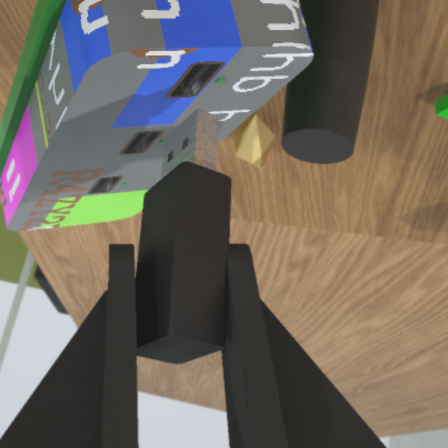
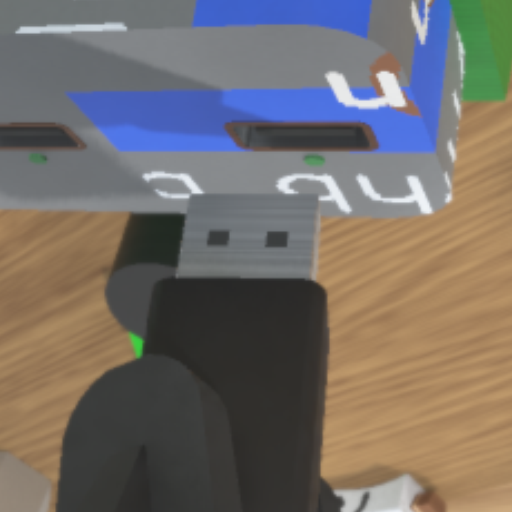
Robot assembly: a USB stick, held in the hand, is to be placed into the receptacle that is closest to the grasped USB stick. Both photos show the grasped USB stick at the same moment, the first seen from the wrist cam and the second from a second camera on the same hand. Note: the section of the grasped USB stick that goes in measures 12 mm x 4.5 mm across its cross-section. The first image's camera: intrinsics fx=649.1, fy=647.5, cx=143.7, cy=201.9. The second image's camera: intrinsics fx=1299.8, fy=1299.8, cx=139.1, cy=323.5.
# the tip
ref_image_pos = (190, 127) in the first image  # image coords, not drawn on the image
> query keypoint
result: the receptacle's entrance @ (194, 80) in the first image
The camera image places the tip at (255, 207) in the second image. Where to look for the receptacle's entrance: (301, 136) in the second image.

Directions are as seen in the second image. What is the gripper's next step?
Tilt the USB stick's tail end 21° farther from the camera, pivoting on its tip. Turn it 9° counterclockwise, as seen from its tail end. Move the USB stick 3.3 mm right. Then slide it straight in.
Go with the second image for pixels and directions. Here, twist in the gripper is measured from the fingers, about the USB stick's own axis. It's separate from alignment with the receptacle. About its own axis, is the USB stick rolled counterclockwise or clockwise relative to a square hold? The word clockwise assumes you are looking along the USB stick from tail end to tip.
clockwise
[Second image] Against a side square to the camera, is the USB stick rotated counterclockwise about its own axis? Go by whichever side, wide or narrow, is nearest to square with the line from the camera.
yes
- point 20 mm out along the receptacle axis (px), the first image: (218, 185)
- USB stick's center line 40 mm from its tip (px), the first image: (175, 344)
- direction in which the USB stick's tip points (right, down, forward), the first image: [0.09, -0.88, 0.46]
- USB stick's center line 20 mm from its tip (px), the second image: (233, 385)
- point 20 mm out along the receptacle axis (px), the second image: (273, 338)
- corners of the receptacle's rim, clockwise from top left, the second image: (230, 125), (361, 124), (372, 147), (246, 146)
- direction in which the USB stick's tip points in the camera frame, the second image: [0.14, -0.80, 0.58]
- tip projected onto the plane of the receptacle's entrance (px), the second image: (266, 131)
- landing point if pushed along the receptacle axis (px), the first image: (181, 88)
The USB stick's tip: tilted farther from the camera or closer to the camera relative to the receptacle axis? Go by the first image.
farther
